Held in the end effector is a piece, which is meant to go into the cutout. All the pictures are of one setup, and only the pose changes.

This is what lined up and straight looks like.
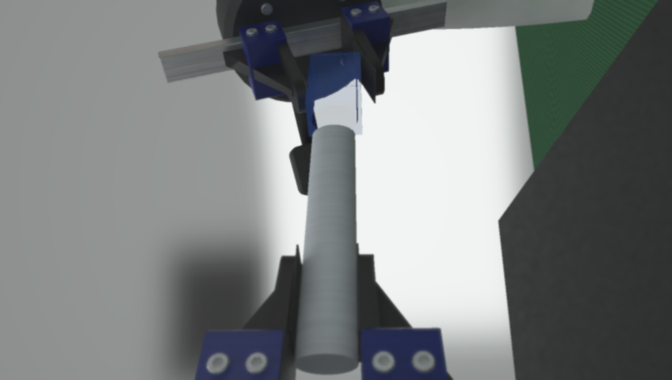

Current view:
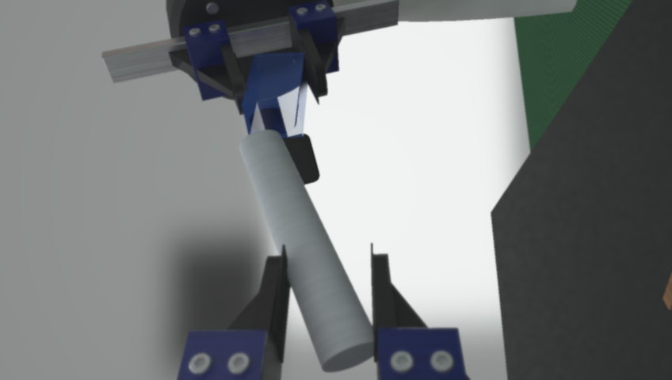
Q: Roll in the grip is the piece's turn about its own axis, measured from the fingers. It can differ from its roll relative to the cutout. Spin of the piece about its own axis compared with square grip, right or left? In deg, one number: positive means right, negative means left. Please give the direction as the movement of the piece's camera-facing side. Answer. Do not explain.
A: 0
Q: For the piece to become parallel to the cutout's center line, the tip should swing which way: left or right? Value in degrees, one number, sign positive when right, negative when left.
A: 21
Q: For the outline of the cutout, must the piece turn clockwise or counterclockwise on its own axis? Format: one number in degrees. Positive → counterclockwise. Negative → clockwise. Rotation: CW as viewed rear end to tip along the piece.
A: 0
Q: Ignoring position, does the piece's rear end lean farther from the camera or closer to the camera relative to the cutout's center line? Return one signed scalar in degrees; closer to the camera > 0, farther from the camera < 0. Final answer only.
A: 6
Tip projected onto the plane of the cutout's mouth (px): (264, 122)

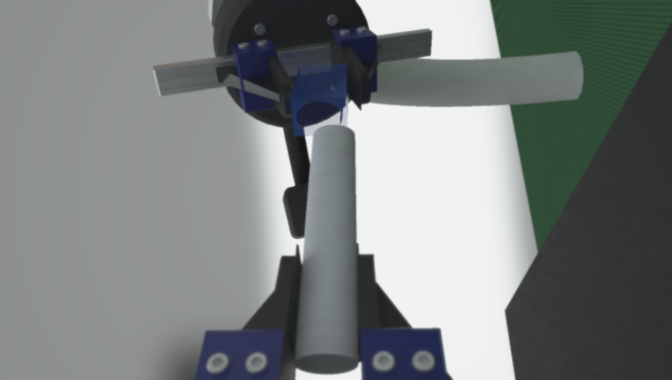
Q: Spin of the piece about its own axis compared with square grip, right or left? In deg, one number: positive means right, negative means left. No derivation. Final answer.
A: 0
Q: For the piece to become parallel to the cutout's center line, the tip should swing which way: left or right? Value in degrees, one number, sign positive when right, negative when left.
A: 2
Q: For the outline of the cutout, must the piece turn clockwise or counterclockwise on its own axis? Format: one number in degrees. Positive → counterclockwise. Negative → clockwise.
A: 0
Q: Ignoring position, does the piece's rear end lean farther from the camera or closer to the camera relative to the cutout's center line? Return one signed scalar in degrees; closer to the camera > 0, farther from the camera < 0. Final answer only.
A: -11
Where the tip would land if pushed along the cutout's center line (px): (335, 121)
